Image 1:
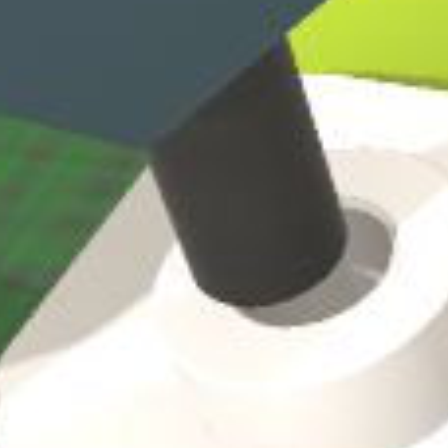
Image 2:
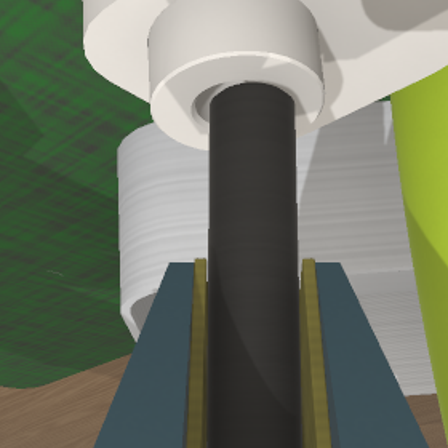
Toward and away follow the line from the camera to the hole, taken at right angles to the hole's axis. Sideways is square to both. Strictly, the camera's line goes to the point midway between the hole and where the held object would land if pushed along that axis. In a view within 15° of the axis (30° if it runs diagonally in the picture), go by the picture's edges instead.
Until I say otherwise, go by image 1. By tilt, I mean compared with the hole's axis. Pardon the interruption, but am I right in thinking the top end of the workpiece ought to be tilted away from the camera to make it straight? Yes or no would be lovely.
Yes
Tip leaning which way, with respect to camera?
Away from the camera.
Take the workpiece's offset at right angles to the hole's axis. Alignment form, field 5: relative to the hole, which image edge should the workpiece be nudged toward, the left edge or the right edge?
Right edge
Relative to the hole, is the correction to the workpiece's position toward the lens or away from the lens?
Toward the lens
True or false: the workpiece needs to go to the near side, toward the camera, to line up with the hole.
True
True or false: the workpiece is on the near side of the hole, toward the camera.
False
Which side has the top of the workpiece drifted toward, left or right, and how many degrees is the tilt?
Right, 4°
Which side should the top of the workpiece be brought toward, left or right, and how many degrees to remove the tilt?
Left, 4°
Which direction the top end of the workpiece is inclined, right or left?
It is inclined to the right.
